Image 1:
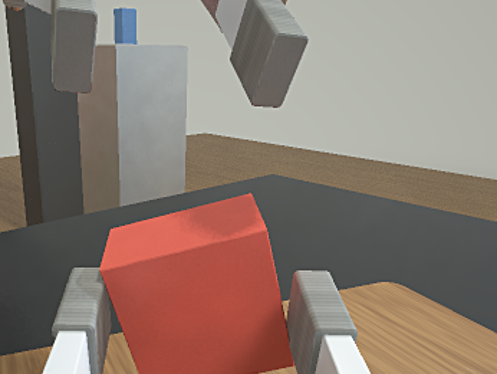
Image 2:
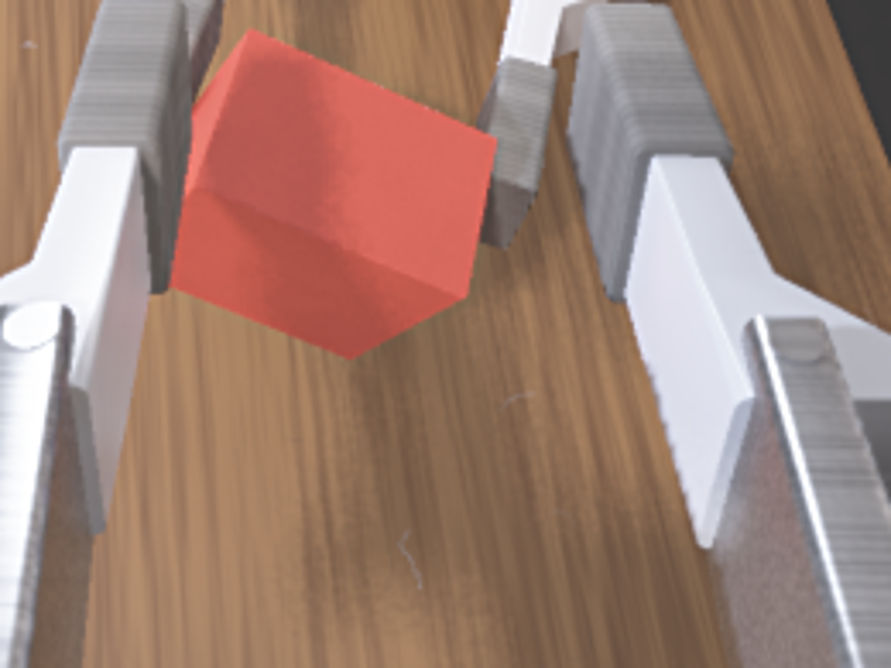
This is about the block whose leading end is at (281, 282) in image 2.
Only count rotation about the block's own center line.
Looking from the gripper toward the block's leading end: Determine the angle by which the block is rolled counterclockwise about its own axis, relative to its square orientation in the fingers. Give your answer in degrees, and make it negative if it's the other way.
16
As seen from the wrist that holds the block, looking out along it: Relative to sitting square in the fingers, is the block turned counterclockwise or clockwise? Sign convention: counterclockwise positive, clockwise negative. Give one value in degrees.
16
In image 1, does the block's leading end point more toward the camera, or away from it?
Away
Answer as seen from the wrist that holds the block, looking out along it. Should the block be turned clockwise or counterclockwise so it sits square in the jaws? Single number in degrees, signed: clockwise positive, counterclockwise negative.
16
